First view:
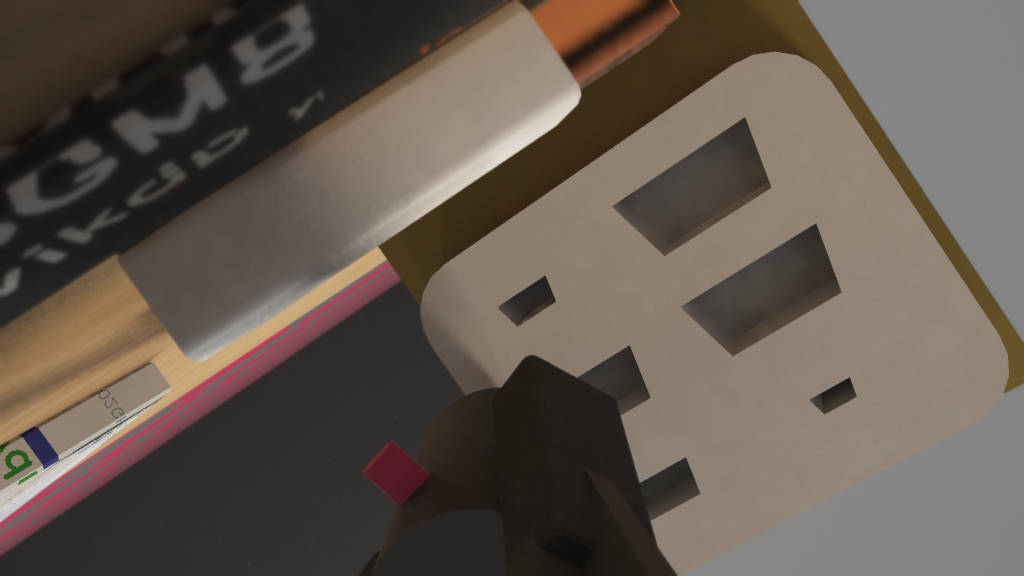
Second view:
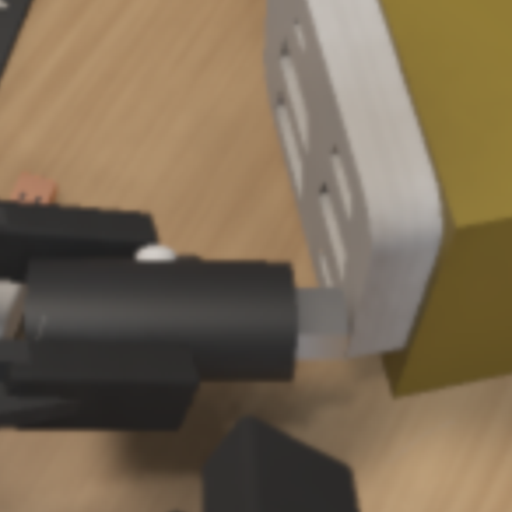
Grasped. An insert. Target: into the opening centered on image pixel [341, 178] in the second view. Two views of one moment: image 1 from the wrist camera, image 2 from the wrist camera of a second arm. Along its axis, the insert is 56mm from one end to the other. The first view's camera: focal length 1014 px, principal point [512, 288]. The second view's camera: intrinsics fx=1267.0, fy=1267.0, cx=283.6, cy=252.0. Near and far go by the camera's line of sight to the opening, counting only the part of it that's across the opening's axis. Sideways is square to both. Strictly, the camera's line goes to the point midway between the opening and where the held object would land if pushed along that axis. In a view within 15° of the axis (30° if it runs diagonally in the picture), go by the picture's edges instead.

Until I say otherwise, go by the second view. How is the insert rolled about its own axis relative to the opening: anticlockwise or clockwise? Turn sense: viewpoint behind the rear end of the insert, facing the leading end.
anticlockwise
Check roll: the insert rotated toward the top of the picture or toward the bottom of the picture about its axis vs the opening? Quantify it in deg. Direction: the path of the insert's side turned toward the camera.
12° up
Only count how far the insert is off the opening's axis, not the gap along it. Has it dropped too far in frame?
Yes
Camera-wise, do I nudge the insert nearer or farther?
nearer
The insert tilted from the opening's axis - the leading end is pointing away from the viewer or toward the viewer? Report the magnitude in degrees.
1° toward
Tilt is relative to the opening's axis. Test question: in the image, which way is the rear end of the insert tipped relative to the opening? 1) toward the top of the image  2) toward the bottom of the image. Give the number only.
1
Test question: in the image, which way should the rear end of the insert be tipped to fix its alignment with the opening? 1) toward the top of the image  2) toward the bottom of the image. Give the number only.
2
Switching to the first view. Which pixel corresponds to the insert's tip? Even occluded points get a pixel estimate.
[492, 435]
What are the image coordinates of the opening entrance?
[660, 493]
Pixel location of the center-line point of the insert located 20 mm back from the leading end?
[483, 480]
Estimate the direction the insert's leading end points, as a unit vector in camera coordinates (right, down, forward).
[0.04, -0.17, 0.98]
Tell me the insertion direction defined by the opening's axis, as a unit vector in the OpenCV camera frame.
[0.23, -0.22, 0.95]
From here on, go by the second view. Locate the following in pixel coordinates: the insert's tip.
[344, 321]
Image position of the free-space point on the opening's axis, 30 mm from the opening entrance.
[167, 210]
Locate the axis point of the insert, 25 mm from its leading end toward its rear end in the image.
[205, 320]
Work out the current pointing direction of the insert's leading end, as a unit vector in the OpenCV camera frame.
[0.99, 0.01, 0.12]
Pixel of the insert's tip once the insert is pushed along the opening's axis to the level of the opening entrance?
[354, 319]
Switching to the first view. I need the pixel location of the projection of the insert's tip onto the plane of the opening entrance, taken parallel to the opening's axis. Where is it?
[495, 431]
